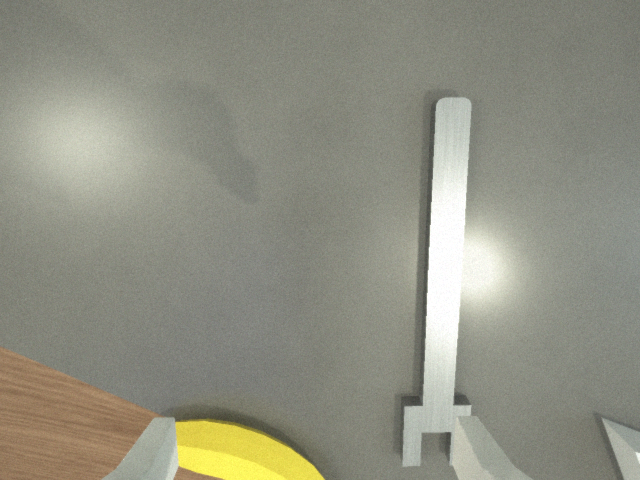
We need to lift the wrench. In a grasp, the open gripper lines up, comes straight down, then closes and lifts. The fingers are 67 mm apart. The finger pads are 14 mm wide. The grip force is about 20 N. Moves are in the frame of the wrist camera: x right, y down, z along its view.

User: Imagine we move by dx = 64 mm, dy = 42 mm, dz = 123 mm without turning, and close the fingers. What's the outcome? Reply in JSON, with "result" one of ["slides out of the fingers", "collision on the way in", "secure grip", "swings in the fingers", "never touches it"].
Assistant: {"result": "never touches it"}

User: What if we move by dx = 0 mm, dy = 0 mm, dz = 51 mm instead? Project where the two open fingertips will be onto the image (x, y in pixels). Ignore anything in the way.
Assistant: (221, 378) and (412, 378)

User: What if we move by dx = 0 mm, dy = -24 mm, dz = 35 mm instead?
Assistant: (210, 317) and (421, 316)

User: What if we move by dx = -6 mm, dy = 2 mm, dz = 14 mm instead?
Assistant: (169, 425) and (416, 424)

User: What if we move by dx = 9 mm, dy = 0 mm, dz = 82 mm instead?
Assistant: (259, 356) and (418, 355)
